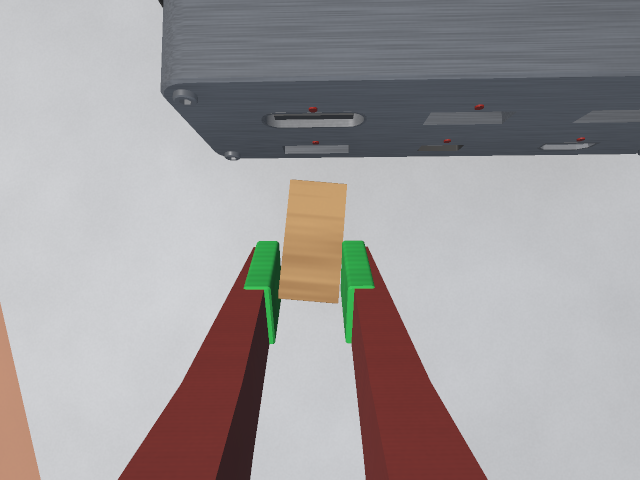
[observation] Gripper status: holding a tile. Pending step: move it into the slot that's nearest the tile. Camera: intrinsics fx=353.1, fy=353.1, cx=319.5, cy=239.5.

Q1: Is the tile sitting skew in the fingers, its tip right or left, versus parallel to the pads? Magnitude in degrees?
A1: Right, 5 degrees
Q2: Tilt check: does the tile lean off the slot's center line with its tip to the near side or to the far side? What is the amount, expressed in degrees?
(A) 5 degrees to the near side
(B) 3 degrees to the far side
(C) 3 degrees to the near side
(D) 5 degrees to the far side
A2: D
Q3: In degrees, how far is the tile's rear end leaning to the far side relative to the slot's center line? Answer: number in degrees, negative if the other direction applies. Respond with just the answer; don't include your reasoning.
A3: -5
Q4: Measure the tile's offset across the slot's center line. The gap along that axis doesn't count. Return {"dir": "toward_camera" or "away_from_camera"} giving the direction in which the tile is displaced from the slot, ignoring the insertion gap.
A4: {"dir": "away_from_camera"}
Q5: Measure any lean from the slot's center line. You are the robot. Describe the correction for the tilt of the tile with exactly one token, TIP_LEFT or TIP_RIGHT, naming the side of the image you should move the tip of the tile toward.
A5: TIP_LEFT
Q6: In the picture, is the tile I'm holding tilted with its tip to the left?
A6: No
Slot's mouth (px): (316, 149)
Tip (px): (318, 183)
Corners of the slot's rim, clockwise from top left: (282, 145), (350, 145), (348, 153), (284, 153)
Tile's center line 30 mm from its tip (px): (310, 278)
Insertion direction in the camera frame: [-0.01, -1.00, 0.09]
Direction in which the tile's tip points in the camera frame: [0.08, -0.98, 0.18]
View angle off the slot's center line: 71 degrees
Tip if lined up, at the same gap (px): (316, 180)
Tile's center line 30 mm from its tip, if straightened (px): (319, 278)
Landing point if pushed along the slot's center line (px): (318, 154)
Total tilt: 8 degrees
